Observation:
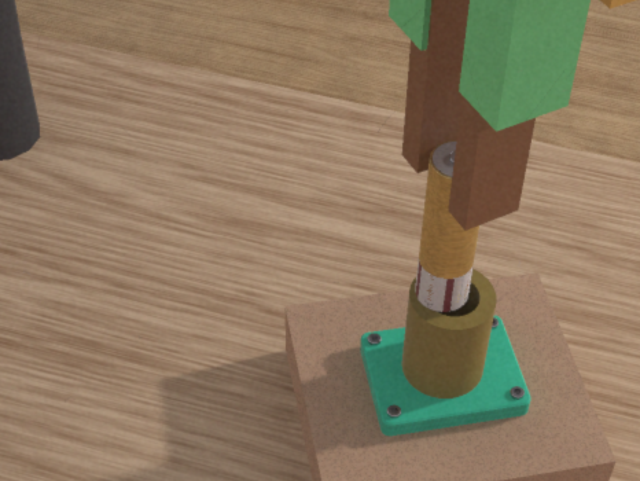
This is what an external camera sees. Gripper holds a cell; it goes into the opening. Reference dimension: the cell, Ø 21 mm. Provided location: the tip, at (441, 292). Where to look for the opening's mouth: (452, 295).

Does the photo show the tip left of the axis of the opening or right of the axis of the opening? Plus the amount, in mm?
left, 5 mm

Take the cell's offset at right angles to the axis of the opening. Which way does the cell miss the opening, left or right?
left
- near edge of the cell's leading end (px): (438, 312)
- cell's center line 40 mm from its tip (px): (451, 220)
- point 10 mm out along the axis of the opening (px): (455, 278)
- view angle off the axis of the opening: 42°
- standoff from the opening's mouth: 1 mm
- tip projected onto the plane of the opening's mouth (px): (441, 294)
